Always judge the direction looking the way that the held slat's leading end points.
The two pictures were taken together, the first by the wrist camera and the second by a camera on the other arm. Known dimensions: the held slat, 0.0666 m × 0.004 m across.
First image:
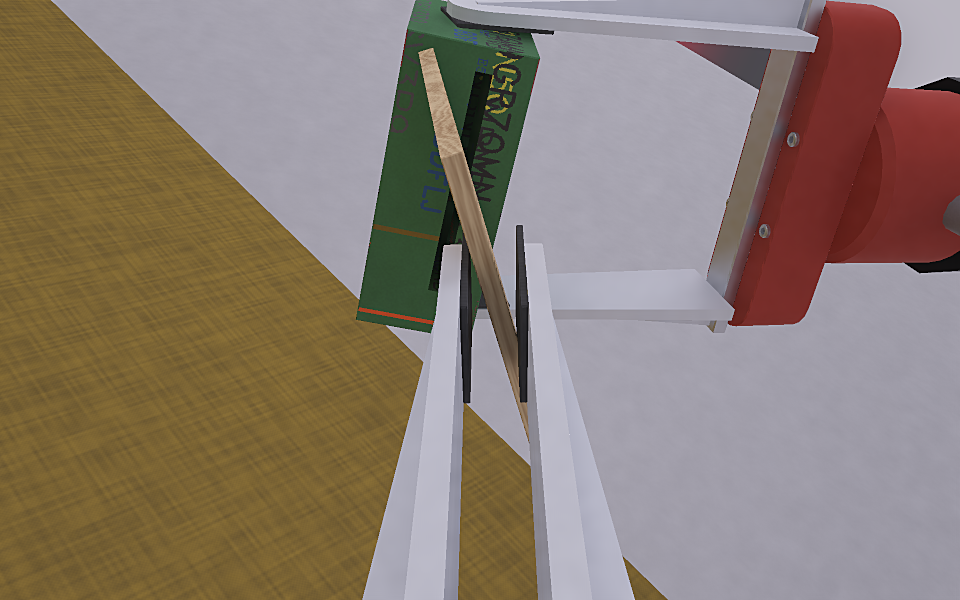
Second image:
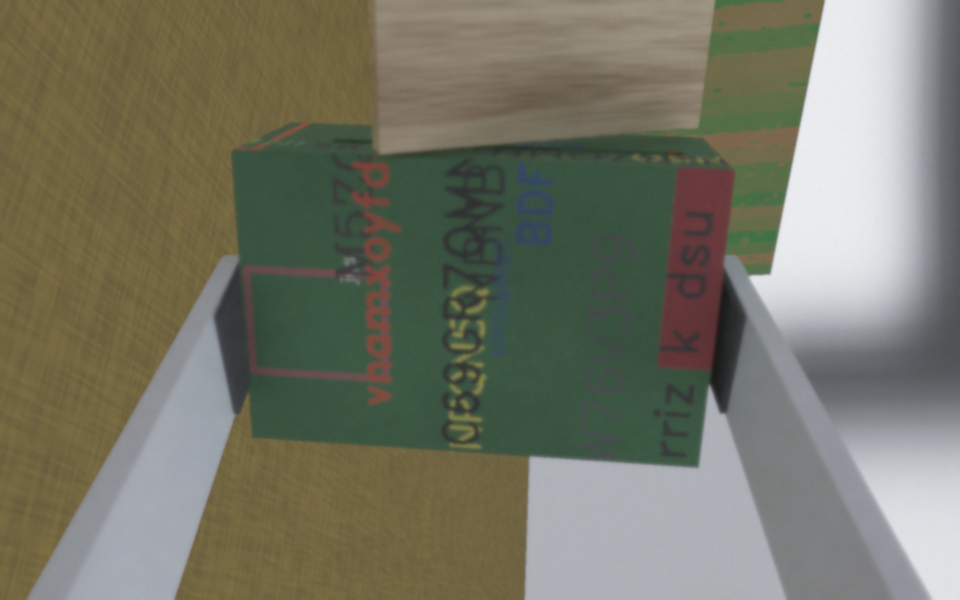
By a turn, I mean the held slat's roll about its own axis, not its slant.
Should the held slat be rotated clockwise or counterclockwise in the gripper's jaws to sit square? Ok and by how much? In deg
Clockwise, 14 degrees
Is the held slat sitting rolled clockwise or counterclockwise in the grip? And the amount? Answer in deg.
Counterclockwise, 14 degrees
